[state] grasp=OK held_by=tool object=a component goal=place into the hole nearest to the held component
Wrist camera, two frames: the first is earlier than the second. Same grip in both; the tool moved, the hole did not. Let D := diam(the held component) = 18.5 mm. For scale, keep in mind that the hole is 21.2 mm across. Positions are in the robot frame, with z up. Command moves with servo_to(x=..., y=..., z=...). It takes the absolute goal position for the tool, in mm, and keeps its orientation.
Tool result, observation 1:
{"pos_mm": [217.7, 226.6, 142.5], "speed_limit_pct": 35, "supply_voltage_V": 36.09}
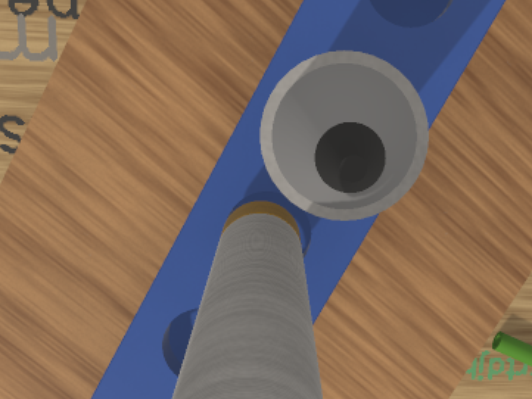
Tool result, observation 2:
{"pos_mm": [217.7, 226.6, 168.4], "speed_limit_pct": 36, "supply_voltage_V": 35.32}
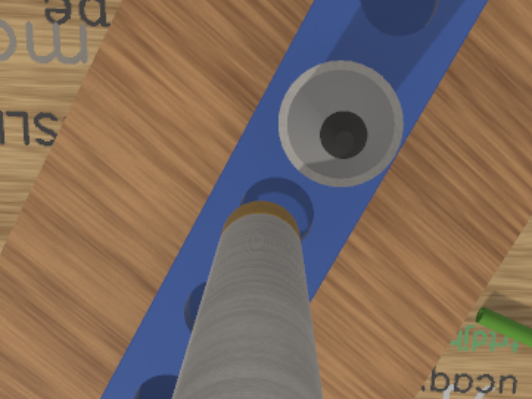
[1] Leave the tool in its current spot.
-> servo_to(x=217.7, y=226.6, z=168.4)
